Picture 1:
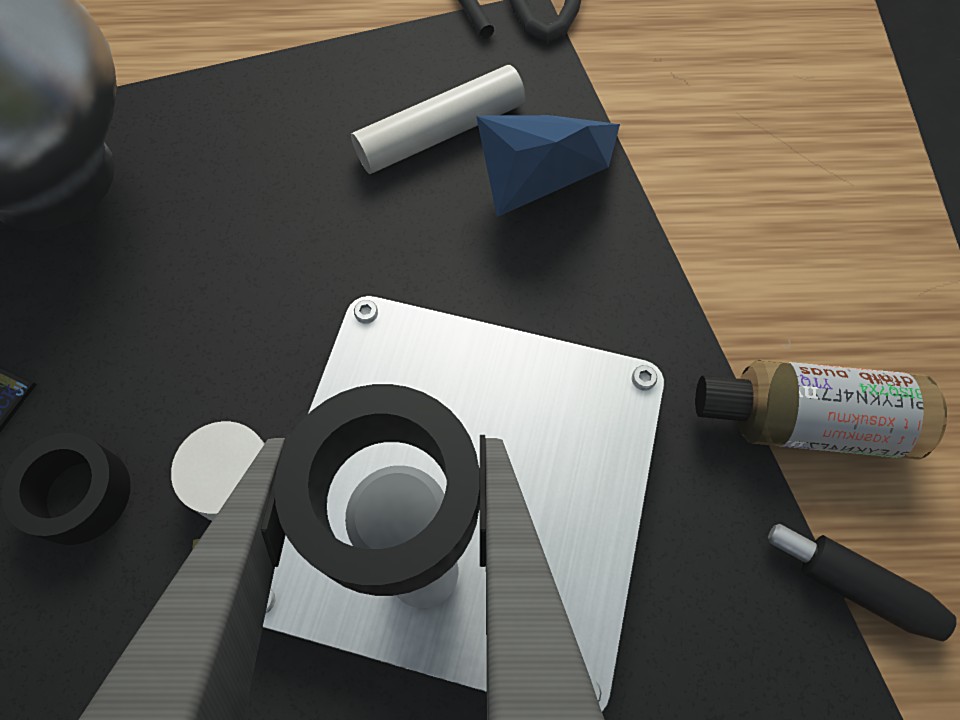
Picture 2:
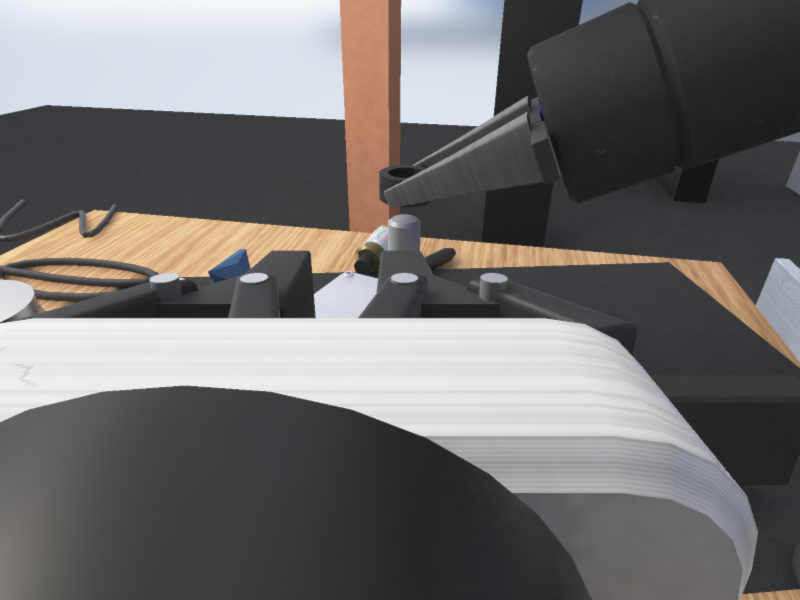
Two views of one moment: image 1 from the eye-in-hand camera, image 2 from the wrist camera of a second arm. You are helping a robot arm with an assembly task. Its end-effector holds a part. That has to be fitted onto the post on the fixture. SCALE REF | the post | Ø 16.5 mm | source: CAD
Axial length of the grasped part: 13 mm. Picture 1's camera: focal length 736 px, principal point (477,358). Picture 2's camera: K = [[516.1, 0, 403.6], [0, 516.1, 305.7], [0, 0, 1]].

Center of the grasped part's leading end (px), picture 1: (388,501)
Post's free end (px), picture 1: (396,513)
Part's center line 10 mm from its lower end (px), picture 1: (380,484)
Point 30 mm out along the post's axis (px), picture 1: (370,459)
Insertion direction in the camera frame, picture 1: [0.00, 0.41, 0.91]
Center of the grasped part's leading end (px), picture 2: (405,198)
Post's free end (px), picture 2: (404,219)
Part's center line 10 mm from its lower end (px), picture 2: (406,178)
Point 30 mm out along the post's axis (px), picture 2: (405,158)
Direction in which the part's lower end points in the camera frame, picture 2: [-0.02, 0.86, 0.51]
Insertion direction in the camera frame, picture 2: [-0.01, 0.86, 0.51]
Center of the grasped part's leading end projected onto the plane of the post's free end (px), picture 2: (405,219)
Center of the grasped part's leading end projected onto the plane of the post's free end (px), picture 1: (396,516)
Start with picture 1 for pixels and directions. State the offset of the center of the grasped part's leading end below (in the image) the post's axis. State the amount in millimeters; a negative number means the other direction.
0.6
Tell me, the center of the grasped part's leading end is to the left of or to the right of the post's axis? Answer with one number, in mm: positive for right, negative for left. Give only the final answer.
0.0
